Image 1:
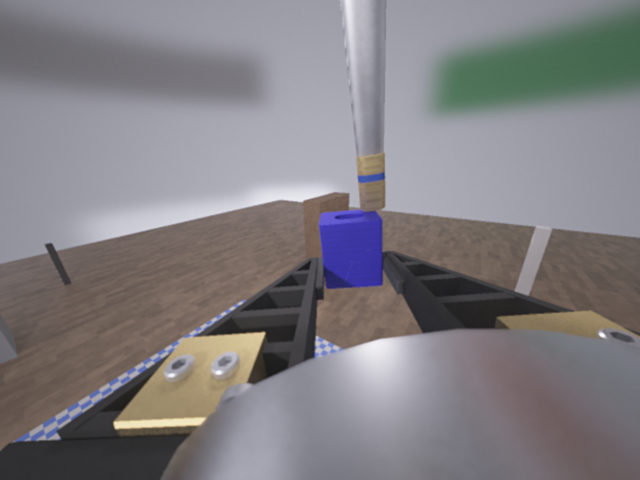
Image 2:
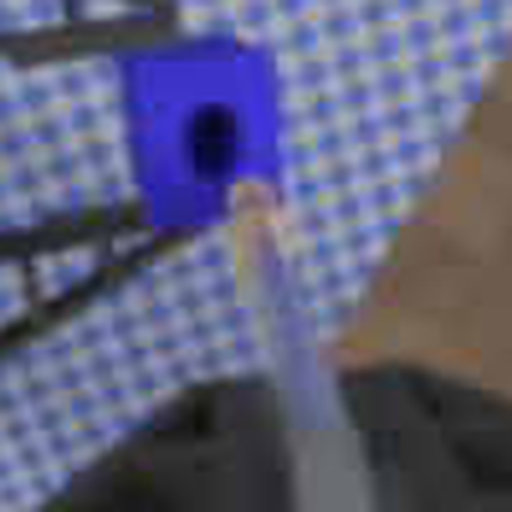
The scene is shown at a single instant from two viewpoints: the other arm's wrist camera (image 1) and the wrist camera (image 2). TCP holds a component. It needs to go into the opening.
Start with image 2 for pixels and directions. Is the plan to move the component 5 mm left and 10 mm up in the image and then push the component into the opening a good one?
No. Swing the component's back end 9 degrees right, pivoting on its tip. Then make that move, and guide it straight in.
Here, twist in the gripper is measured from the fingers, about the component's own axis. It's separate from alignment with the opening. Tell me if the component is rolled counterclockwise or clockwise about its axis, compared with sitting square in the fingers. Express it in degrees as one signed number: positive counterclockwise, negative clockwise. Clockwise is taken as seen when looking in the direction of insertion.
0
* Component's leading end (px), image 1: [372, 207]
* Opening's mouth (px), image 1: [348, 216]
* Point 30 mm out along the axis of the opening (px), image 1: [343, 135]
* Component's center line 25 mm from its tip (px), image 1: [369, 143]
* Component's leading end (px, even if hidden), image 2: [251, 212]
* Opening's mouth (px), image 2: [213, 143]
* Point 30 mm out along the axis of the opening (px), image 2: [261, 195]
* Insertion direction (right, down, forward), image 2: [-0.14, -0.34, 0.93]
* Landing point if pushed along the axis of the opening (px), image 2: [249, 209]
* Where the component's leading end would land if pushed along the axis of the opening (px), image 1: [372, 211]
